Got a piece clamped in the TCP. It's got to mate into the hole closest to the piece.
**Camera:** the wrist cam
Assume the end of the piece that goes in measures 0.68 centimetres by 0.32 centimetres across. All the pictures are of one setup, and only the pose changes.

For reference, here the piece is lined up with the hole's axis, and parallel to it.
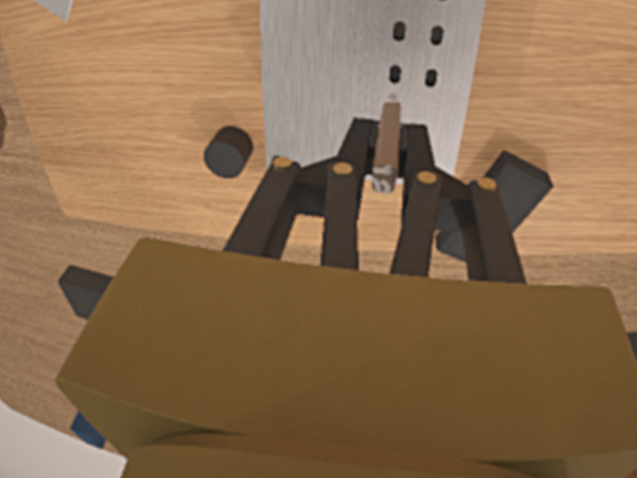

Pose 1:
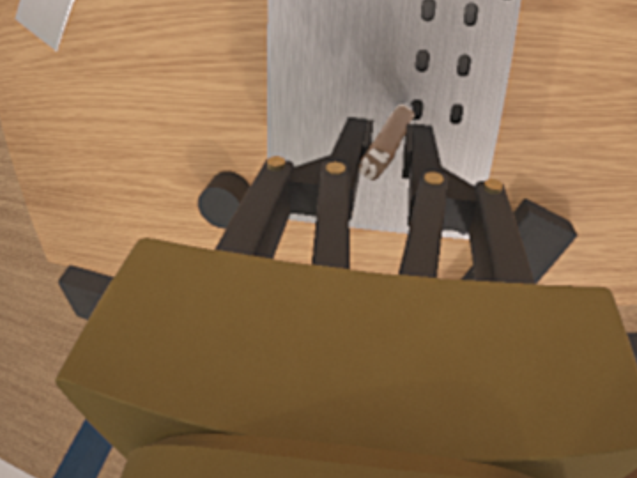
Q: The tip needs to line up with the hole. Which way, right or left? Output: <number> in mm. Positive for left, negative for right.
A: -4.3
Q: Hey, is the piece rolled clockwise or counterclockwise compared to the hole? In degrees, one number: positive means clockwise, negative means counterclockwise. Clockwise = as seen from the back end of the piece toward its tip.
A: 30
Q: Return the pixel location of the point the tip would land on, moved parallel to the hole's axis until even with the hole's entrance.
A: (404, 108)
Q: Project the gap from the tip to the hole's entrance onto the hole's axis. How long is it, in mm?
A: 2.3 mm

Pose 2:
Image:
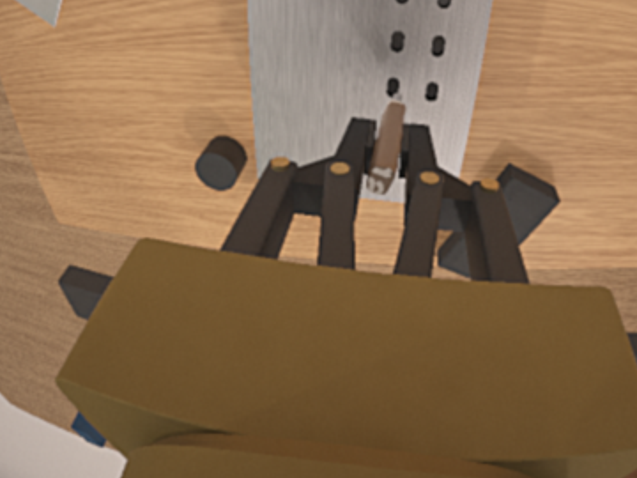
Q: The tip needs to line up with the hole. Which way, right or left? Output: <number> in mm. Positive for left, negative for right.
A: 1.7
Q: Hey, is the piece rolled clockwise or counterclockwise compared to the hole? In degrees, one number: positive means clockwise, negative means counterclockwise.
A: 17
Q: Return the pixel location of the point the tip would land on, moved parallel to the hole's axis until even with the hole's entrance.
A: (397, 88)
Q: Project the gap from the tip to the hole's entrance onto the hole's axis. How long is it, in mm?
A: 10.6 mm
